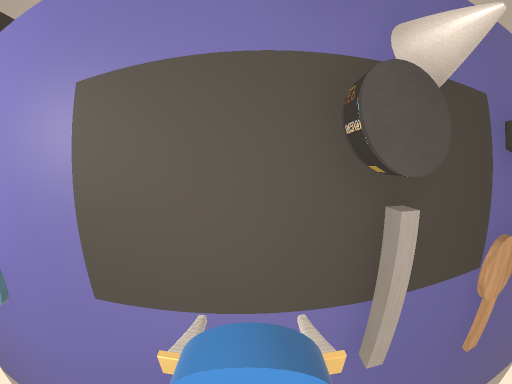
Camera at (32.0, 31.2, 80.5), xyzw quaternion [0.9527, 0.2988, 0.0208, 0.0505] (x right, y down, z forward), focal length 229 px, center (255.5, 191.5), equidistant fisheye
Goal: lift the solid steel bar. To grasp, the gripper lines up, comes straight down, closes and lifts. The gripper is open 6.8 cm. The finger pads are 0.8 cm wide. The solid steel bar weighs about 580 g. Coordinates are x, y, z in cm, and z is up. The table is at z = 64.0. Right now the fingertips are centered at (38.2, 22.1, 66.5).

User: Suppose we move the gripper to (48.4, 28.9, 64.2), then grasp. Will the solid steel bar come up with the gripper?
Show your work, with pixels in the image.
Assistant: Open fingertips: (352, 299) and (411, 288)
Their height above the table: 0.2 cm
Way in: clear.
The fingers overlap it by 2.1 cm from their tips.
Width at the pads: 1.8 cm
Once gripped, the pads press on it head-on.
Weight: about 580 g
Center of mass: (388, 297), 0.1 cm horizontally from the middle of where it's gripped
The pads can hold that.
Answer: Yes.

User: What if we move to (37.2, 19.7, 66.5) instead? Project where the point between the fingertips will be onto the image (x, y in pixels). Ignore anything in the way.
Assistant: (223, 332)

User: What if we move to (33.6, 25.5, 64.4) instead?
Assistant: (227, 243)

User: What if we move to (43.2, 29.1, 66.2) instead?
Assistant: (359, 278)
